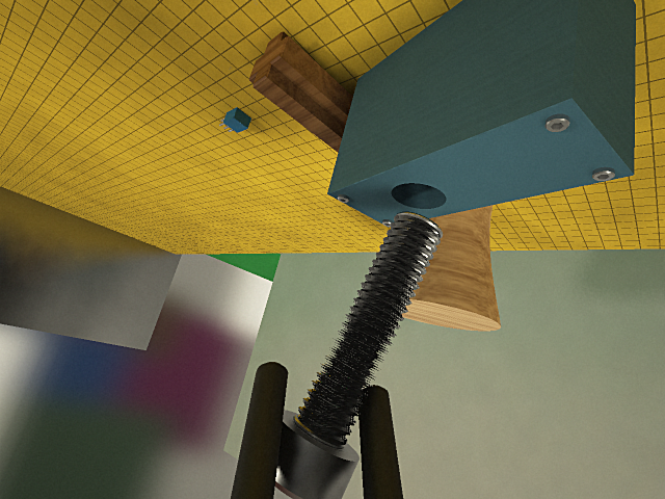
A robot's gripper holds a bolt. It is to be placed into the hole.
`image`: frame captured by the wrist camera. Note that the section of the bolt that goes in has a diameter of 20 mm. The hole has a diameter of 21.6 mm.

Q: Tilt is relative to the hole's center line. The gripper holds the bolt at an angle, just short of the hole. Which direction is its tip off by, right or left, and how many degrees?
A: Right, 14 degrees

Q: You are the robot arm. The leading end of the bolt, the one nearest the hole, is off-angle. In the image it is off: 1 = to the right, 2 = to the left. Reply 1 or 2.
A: 1

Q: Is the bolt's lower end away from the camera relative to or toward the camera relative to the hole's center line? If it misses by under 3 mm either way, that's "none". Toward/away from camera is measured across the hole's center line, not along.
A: none

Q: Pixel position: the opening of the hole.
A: (418, 196)

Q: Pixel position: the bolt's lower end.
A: (419, 224)

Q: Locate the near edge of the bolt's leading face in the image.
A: (421, 215)

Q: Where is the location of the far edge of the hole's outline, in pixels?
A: (416, 208)

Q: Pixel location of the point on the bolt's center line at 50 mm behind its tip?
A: (361, 344)

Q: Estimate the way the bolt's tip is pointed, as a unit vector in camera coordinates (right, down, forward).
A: [0.46, -0.86, 0.22]

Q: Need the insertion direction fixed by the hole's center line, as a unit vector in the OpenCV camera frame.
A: [0.24, -0.93, 0.28]

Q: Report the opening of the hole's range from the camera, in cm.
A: 15.3 cm

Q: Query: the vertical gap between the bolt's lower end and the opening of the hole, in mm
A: 12 mm

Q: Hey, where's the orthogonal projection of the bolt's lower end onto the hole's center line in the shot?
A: (412, 224)

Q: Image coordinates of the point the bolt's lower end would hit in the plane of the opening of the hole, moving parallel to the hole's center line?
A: (424, 196)

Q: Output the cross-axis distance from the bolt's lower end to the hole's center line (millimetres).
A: 3 mm
